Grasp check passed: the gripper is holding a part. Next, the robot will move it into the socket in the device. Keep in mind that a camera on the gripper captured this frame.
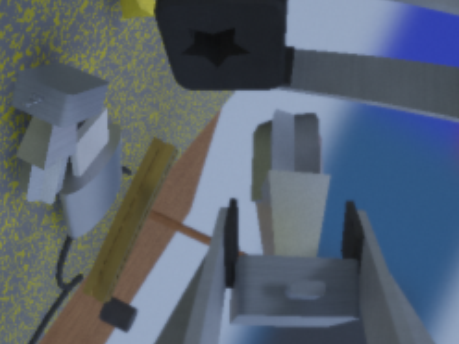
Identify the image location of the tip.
[290, 122]
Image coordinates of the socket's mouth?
[214, 46]
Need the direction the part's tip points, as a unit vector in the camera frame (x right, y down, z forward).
[0.01, -0.97, 0.24]
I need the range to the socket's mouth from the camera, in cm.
14.8 cm
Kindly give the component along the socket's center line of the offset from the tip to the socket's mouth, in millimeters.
21.3
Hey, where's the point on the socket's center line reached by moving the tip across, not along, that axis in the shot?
[208, 108]
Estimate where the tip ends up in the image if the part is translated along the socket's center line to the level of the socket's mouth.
[290, 61]
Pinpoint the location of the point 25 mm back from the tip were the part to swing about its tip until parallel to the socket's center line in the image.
[289, 205]
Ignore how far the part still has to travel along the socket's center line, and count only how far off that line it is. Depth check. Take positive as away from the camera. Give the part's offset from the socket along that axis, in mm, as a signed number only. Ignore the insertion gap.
+6.4
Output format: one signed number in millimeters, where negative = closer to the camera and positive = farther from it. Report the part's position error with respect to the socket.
6.4
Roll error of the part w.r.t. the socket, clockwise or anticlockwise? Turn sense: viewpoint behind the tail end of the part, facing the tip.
clockwise
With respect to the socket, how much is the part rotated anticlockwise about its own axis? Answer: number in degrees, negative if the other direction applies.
-9
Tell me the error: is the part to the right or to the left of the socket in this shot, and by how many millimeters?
To the right, 23.0 millimeters
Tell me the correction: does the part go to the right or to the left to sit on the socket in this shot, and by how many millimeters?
To the left, 23.0 millimeters
